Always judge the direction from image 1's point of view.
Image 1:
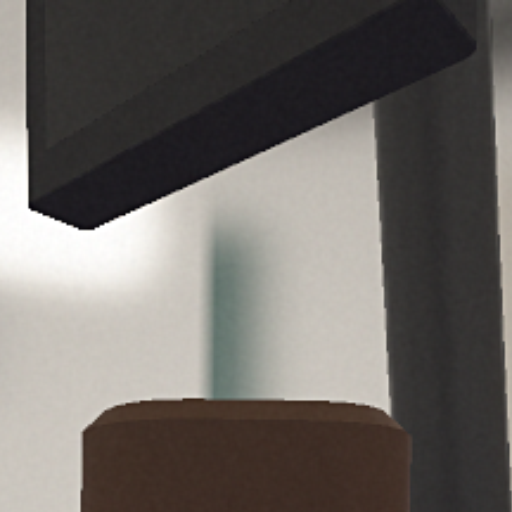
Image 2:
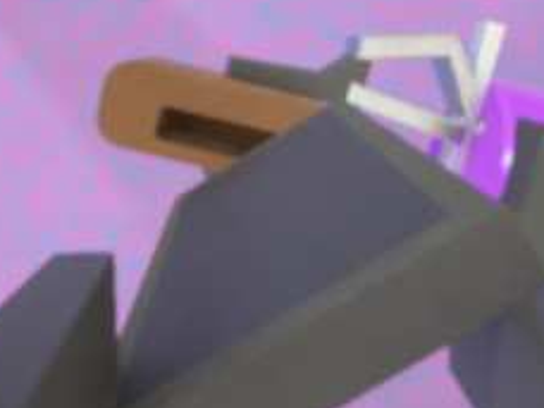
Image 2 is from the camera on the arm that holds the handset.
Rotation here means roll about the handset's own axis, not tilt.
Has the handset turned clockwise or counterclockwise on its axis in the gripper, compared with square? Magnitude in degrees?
clockwise, 31°
